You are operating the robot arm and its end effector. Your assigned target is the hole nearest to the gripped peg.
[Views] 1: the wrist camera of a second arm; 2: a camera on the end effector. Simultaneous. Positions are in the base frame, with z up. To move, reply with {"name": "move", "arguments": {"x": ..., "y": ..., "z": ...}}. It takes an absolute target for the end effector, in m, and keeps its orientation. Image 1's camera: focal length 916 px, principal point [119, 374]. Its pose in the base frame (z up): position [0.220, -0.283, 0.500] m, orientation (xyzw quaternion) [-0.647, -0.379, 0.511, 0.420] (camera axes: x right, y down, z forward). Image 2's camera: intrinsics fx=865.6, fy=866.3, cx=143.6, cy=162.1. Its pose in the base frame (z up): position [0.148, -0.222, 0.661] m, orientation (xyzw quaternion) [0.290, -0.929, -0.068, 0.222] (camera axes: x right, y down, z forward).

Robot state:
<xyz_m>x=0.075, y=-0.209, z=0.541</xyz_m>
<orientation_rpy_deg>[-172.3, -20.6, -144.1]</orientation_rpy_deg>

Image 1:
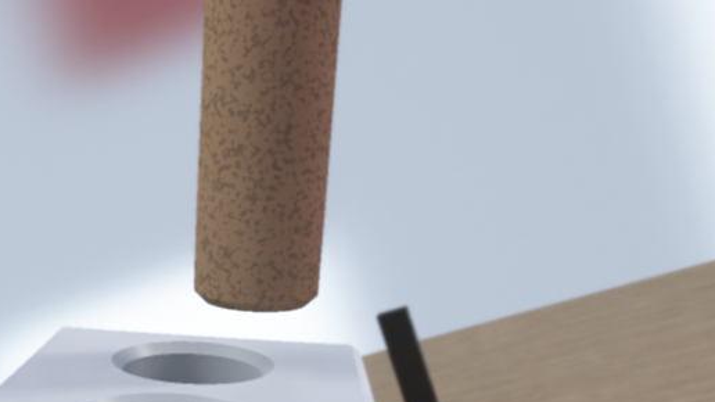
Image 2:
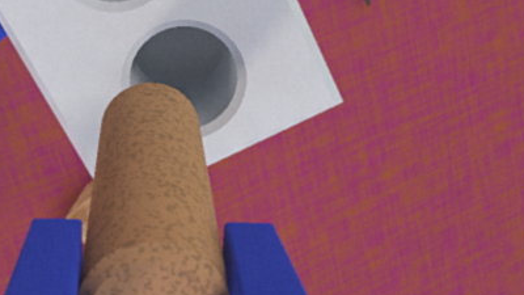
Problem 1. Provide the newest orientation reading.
[-172.3, -20.6, -144.1]

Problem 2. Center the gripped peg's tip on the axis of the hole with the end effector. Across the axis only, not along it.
{"name": "move", "arguments": {"x": 0.074, "y": -0.219, "z": 0.545}}

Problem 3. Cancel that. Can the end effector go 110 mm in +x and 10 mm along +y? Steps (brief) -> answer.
Now at x=0.075, y=-0.209, z=0.541
Move by x=0.110, y=0.010, z=0.000
x: 0.075 + 0.110 = 0.185
y: -0.209 + 0.010 = -0.199
z: 0.541 + 0.000 = 0.541
Answer: {"name": "move", "arguments": {"x": 0.185, "y": -0.199, "z": 0.541}}
